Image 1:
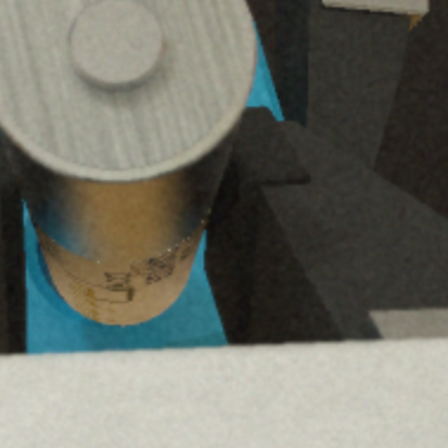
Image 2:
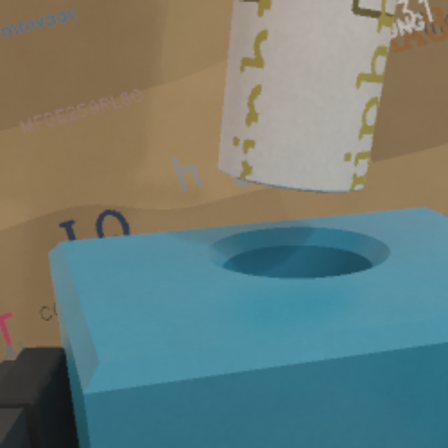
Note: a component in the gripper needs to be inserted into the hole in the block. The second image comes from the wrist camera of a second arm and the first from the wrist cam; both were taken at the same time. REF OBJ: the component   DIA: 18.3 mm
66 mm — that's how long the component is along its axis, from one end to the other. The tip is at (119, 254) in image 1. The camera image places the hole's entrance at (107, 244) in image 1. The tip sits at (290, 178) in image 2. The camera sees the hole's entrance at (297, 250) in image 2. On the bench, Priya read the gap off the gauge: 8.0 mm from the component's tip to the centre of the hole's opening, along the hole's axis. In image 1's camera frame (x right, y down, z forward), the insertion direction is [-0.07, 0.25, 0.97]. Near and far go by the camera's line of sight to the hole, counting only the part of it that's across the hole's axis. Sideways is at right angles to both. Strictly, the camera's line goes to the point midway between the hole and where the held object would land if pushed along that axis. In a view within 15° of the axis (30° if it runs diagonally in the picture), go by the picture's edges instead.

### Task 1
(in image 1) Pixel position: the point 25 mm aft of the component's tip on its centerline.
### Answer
(119, 204)

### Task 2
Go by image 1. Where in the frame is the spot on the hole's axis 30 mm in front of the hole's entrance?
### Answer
(142, 175)

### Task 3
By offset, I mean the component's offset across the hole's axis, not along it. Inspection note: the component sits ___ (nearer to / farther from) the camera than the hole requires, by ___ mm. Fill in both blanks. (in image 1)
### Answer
Nearer to, 2.7 mm

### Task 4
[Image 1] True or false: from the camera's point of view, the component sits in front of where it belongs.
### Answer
True

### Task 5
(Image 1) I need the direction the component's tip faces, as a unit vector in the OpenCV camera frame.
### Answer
[0.07, 0.22, 0.97]

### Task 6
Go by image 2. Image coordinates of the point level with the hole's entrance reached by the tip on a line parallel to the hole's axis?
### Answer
(290, 243)

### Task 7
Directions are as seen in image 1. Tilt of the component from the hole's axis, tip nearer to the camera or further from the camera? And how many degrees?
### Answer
5 degrees further

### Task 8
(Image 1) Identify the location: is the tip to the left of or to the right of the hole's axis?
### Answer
right

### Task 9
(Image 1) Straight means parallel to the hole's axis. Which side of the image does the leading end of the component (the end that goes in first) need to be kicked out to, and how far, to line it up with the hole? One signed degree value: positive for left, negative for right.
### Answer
6°

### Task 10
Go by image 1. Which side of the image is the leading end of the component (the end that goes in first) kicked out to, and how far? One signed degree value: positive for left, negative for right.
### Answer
-6°

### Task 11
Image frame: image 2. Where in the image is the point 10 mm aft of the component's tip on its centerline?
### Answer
(302, 91)

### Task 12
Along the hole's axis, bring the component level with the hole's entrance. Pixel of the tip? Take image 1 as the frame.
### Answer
(111, 268)
